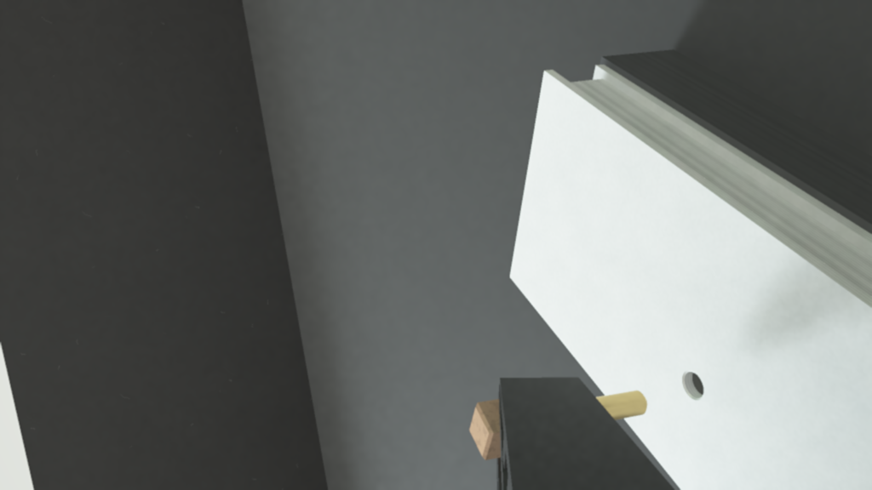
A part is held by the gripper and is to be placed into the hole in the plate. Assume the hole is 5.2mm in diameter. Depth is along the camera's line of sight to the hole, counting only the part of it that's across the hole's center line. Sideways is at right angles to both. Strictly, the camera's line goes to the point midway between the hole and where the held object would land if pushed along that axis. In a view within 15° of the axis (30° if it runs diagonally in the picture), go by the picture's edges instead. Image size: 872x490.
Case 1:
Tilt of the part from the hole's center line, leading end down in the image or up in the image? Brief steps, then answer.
Leading end at [642, 402]
30 mm back along its center line: [496, 428]
If it were straight, that would be at [499, 448]
The difference has a component of 19.3 px up in the image
At about 6.13 px/mm, that's 19.3 / 6.13 = 3.1 mm
Its tail end leans asin(3.1 / 30) = 6° that way, so its leading end points down in the image
Answer: Down
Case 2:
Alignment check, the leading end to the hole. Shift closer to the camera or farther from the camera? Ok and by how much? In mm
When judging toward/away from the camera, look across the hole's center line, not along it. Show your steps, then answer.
Leading end at [642, 402], hole at [692, 385]
Gap along the axis ≈ 12.1 mm
Pushed straight in, it lands at [693, 385]
Its miss has a component of 0.3 px closer to the camera
Scale that way ≈ 3.31 px/mm
Offset = 0.3 / 3.31 = 0.1 mm
Answer: Farther, 0.1 mm
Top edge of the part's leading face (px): [639, 393]
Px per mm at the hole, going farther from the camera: 3.3
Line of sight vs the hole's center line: 52°
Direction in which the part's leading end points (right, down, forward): [0.93, -0.07, 0.36]
